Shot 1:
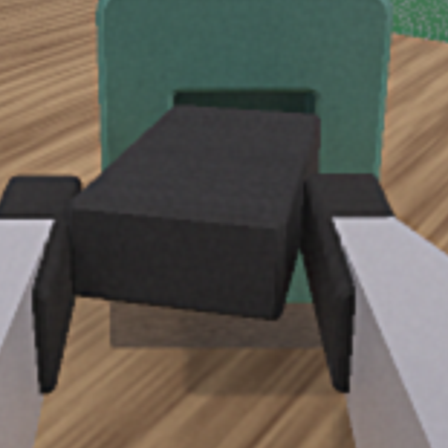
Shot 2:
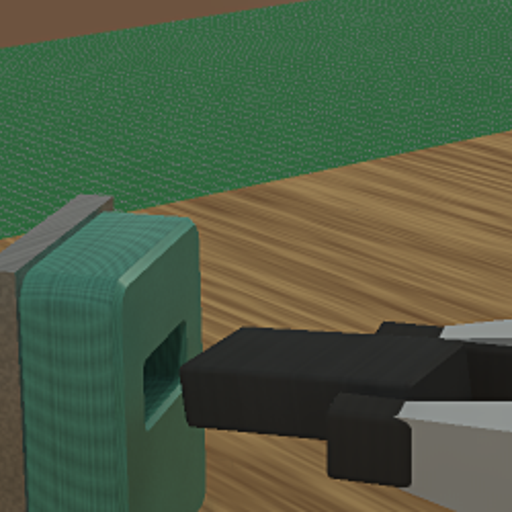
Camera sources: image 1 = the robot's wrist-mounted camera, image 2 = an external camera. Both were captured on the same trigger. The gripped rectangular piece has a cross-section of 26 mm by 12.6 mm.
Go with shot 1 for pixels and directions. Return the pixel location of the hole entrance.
(243, 126)
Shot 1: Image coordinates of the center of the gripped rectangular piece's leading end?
(244, 143)
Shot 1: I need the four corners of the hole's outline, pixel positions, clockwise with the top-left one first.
(172, 93), (317, 93), (313, 158), (172, 158)
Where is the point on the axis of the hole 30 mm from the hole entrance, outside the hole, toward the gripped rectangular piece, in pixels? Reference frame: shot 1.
(256, 203)
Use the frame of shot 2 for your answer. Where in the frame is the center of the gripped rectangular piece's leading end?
(213, 375)
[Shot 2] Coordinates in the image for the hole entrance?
(166, 373)
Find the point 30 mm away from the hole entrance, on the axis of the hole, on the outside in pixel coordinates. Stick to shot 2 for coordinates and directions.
(312, 389)
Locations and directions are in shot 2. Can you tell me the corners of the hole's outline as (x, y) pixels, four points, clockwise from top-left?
(184, 322), (186, 381), (146, 428), (144, 365)
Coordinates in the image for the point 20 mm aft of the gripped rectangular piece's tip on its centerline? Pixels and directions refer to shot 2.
(302, 382)
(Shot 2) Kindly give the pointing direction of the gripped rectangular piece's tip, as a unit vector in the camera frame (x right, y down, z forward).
[-0.78, 0.05, 0.62]
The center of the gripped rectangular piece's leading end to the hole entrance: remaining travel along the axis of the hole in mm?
10.1 mm
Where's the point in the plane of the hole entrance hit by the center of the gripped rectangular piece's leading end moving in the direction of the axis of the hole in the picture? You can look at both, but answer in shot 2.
(165, 370)
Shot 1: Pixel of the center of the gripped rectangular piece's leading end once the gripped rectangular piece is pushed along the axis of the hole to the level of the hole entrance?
(241, 121)
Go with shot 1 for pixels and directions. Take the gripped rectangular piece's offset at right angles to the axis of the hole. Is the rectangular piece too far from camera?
No
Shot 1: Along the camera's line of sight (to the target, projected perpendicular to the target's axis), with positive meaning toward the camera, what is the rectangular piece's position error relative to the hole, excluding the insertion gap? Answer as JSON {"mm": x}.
{"mm": 1.1}
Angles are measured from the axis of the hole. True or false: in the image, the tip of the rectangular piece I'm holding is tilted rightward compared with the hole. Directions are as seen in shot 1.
True
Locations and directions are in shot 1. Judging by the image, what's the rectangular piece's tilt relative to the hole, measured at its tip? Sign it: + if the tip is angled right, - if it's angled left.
12°
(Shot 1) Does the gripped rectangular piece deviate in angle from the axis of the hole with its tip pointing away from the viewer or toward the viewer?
Away
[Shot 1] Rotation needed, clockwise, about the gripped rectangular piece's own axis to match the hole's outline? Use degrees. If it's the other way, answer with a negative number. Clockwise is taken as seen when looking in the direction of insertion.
0
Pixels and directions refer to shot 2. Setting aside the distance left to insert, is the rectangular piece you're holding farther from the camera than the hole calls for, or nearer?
Nearer
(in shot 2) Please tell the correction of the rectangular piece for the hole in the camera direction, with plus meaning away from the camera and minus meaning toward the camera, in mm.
+0.9 mm
